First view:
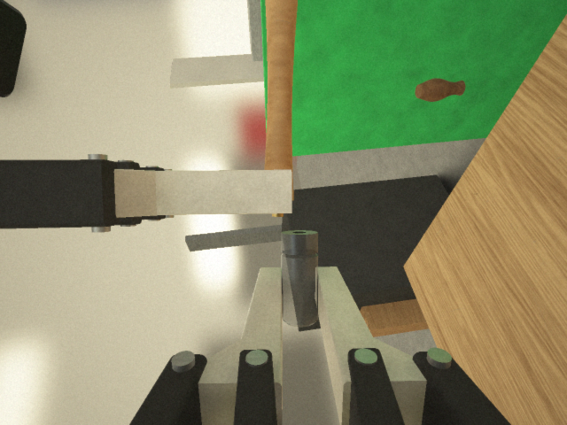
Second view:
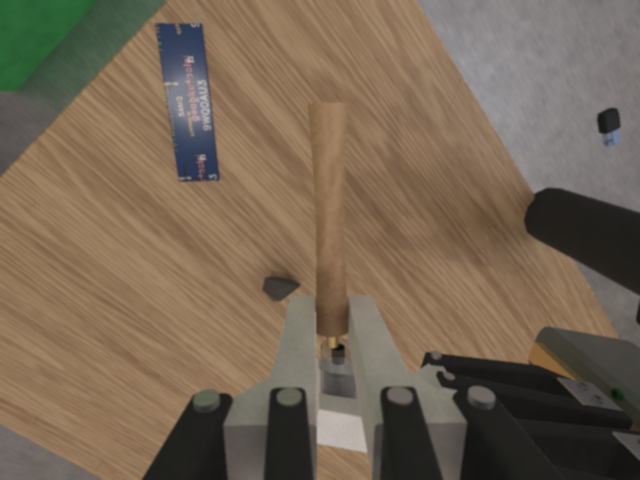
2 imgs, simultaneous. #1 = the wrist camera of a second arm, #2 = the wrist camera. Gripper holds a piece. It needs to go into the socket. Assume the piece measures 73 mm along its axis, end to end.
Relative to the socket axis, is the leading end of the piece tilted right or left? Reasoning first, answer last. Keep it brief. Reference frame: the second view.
Leading end at (332, 345)
50 mm back along its center line: (329, 188)
If it were straight, that would be at (334, 189)
The difference has a component of 4.8 px left
At about 3.5 px/mm, that's 4.8 / 3.5 = 1.4 mm
Its rear end leans asin(1.4 / 50) = 2° that way, so its leading end points right
Final answer: Right

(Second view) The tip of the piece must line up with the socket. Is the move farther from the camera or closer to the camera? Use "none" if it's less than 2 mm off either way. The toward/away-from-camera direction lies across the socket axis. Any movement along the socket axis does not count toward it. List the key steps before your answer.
The second view: leading end at (332, 345), socket at (338, 347)
The first view: leading end at (277, 216), socket at (299, 232)
Let g be the gap along the axis, d the offset away from the second view's camera, and s the offset to the right in the second view
s ≈ -2.0 mm
In the second view it looks 0.5 mm out along the axis: 0.85 g + 0.53 d = 0.5
In the first view it looks -7.4 mm across the axis (right is positive): 1.0 d - 0.01 s = -7.4
Solving: g = 5.2 mm, d = -7.4 mm
Final answer: Farther

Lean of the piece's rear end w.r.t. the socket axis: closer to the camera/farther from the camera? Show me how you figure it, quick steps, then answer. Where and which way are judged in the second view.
Leading end at (332, 345)
50 mm back along its center line: (329, 188)
If it were straight, that would be at (334, 189)
The difference has a component of 0.7 px farther from the camera
At about 0.46 px/mm, that's 0.7 / 0.46 = 1.5 mm
Its rear end leans asin(1.5 / 50) = 2° that way, so its leading end points closer to the camera
Final answer: Farther
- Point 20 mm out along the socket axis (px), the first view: (298, 173)
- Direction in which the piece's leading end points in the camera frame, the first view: [-0.02, 1.00, 0.03]
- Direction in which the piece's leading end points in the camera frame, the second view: [0.03, 0.97, 0.24]
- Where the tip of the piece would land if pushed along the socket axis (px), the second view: (332, 359)
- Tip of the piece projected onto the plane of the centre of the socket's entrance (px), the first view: (277, 231)

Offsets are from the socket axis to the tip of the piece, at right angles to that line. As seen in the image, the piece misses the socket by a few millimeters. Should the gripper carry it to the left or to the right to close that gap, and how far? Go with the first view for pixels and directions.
To the right, 7.3 mm

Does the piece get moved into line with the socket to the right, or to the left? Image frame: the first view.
right
